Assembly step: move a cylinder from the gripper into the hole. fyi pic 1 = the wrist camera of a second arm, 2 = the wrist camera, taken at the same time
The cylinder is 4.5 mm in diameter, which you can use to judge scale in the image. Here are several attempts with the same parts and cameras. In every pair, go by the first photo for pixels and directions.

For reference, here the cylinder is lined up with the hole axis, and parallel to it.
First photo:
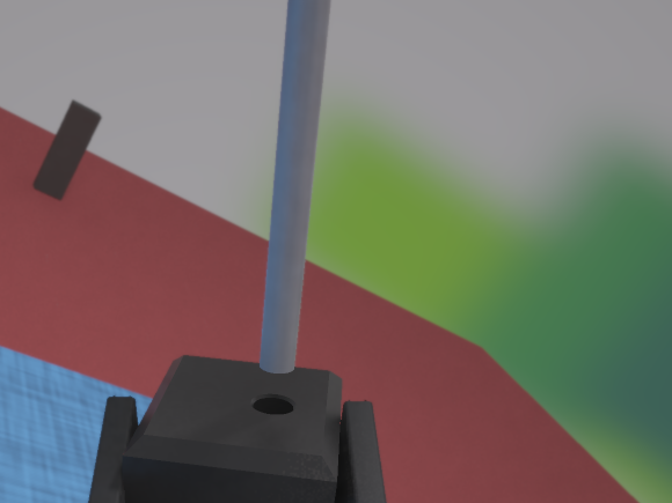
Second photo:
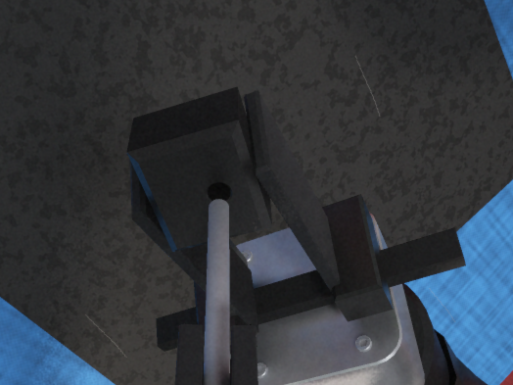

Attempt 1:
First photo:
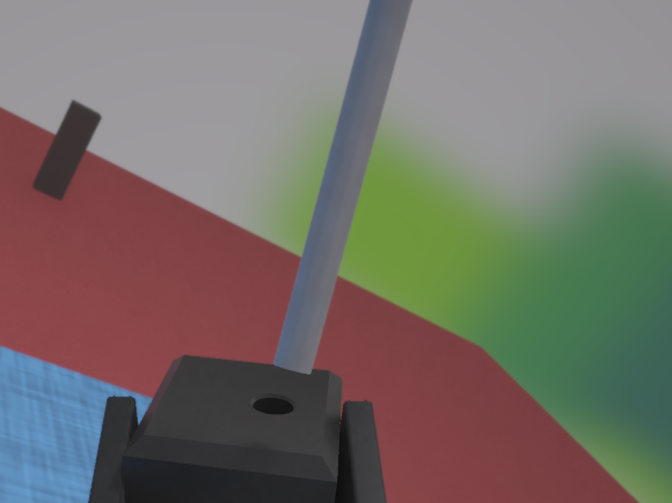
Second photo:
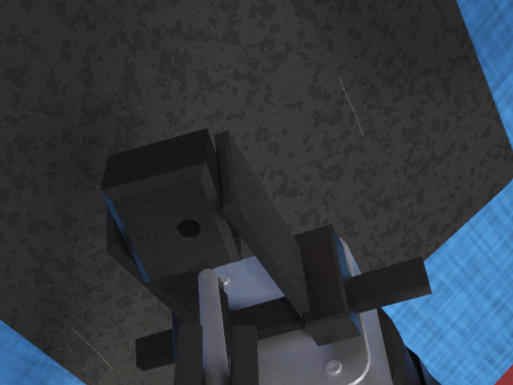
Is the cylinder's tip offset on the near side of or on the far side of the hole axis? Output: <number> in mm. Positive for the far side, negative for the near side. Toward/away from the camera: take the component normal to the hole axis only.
-8

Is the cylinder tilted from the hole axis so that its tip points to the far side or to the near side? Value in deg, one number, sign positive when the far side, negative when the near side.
-19
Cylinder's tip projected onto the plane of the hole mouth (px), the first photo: (285, 436)
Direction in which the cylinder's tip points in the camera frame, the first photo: [-0.25, 0.96, 0.16]

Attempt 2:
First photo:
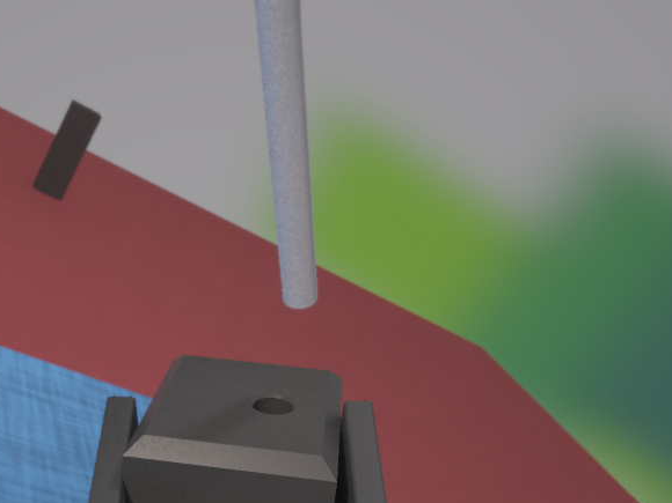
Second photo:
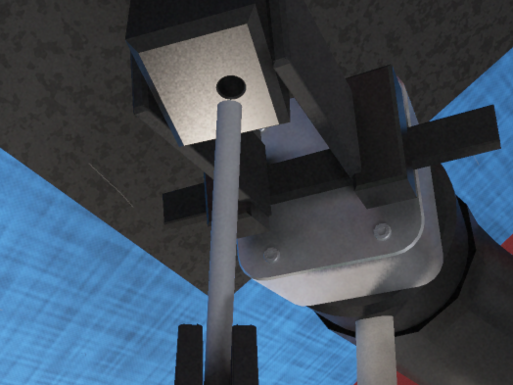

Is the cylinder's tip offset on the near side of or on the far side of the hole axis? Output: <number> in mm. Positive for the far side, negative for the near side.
+6

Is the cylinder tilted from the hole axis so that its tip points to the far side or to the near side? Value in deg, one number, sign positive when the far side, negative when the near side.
+19
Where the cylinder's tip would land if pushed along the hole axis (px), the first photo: (291, 385)
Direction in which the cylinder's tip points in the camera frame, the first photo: [0.13, 0.69, 0.71]
